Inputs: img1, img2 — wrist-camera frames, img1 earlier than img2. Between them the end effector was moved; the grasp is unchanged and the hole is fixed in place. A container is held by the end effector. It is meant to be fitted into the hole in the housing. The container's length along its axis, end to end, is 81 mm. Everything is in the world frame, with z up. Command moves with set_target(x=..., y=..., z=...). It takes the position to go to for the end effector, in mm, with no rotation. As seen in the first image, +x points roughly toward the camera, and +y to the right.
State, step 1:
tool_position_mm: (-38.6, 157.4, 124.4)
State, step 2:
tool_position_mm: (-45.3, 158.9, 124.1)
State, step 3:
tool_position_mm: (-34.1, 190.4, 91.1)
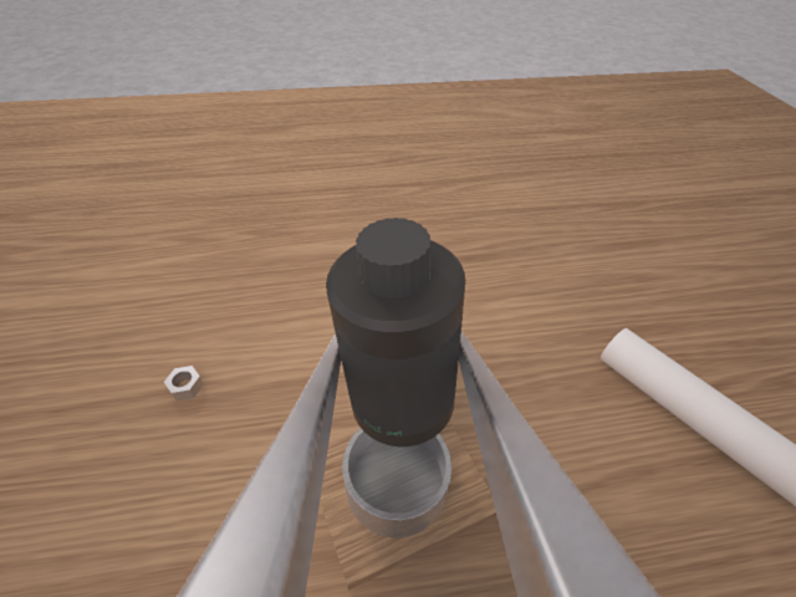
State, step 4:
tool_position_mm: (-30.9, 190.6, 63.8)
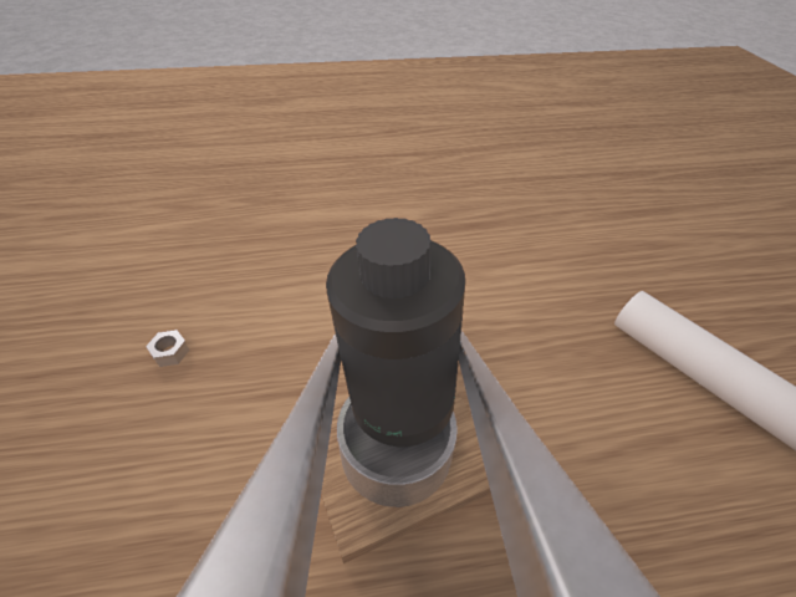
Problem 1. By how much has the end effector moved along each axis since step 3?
(3.2, 0.2, -27.3)
